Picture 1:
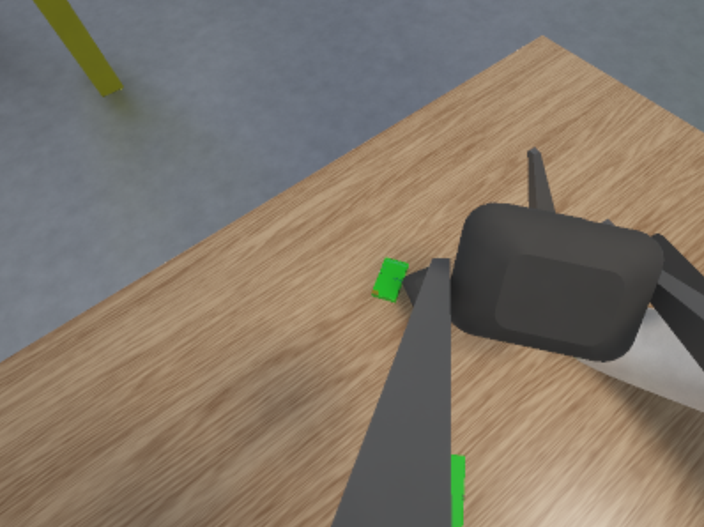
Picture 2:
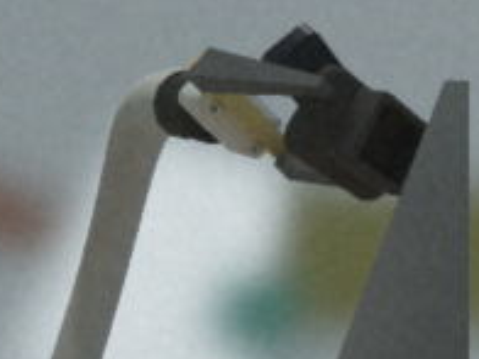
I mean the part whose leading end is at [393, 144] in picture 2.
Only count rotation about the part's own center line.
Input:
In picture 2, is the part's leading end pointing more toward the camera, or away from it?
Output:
Toward
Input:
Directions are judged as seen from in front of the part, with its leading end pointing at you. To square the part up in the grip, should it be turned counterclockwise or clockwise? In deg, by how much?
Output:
11 degrees clockwise
